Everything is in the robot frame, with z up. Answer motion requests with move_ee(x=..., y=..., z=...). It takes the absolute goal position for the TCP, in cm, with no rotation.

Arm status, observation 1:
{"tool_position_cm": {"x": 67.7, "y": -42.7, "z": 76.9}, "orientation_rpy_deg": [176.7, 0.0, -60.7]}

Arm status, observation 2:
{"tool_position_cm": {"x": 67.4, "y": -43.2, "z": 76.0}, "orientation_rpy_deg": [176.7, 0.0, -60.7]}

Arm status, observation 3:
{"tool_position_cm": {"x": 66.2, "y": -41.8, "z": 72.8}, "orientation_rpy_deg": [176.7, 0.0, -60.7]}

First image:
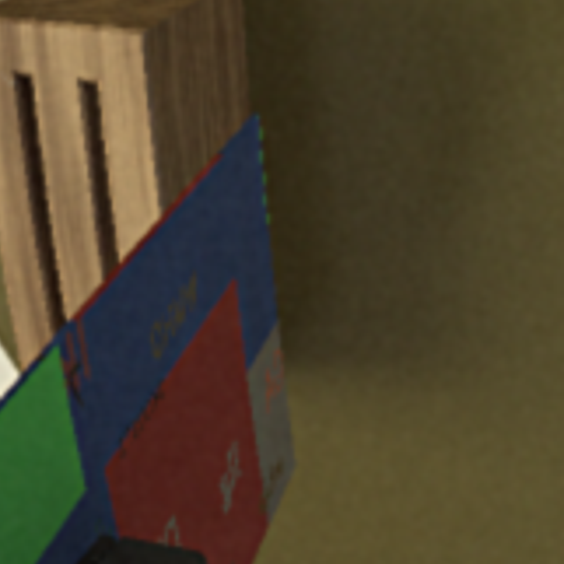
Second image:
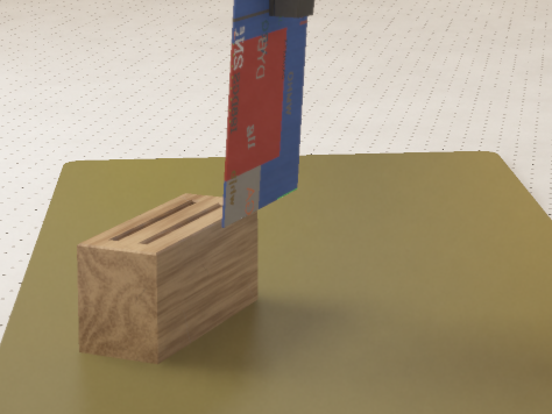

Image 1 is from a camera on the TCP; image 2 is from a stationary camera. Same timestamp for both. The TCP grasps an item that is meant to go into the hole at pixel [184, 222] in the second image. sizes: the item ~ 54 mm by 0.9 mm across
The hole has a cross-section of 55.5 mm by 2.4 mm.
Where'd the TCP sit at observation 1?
{"x": 67.7, "y": -42.7, "z": 76.9}
